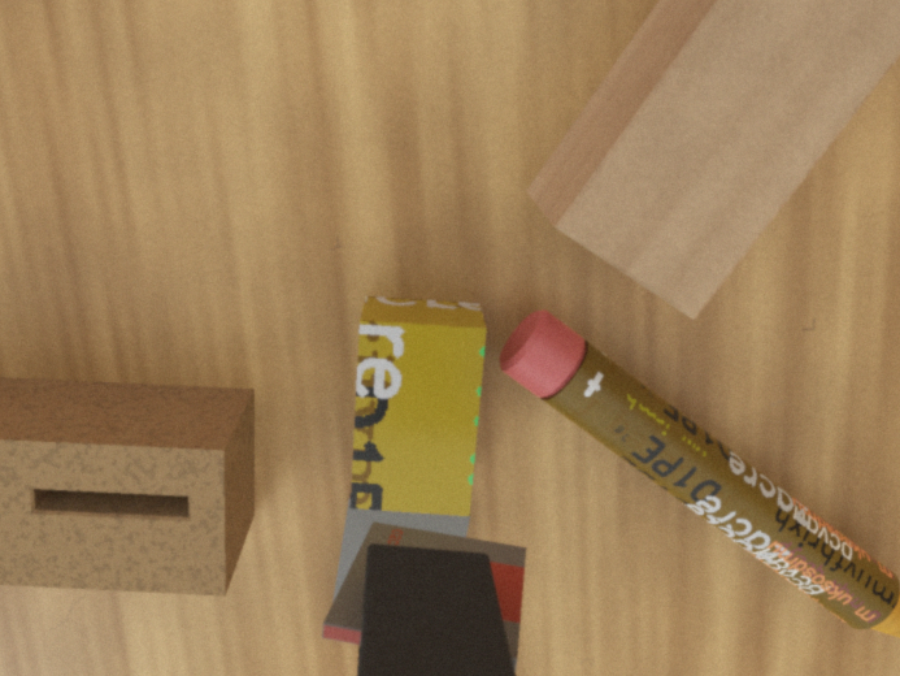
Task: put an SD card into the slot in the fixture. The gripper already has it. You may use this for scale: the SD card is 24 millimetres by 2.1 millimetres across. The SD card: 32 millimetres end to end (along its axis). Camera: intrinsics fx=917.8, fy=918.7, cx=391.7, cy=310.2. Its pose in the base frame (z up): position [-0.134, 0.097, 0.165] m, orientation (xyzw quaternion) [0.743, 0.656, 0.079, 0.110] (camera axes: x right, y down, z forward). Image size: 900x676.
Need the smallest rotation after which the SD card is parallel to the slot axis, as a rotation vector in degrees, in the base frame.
[-8, 6, 0]
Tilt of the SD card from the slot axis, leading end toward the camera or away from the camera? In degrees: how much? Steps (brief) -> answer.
Leading end at (448, 540)
10 mm back along its center line: (440, 568)
If it were straight, that would be at (450, 575)
The difference has a component of 2.8 px toward the camera
At about 6.22 px/mm, that's 2.8 / 6.22 = 0.5 mm
Its tail end leans asin(0.5 / 10) = 3° that way, so its leading end points away from the camera
Answer: Away, 3°
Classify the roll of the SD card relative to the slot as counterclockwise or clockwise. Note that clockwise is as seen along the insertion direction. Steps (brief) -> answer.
Across its leading end, its midline runs from (372, 527) to (525, 553)
Matched to the slot, that would run from (372, 531) to (526, 549)
So it's rolled about 3° clockwise
Answer: Clockwise
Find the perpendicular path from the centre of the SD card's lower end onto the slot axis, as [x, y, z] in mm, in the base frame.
[-8.1, -55.0, 0.0]
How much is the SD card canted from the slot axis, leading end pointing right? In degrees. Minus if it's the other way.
+10
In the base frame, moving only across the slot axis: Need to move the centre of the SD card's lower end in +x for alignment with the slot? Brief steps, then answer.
Move right ≈ -53.3 mm, along [0.42, 0.91, 0.00]
Move away from the camera ≈ 15.8 mm, along [0.91, -0.42, 0.00]
x: -53.3 × 0.42 + 15.8 × 0.91 = -8.0 mm
Answer: No
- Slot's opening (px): (110, 504)
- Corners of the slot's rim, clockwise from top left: (32, 490), (187, 497), (188, 518), (34, 511)
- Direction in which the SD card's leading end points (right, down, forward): [0.18, -0.17, 0.97]
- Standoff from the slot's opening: 8.4 mm
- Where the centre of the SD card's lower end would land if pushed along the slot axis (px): (446, 514)
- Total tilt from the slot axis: 10°
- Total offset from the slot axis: 55.6 mm
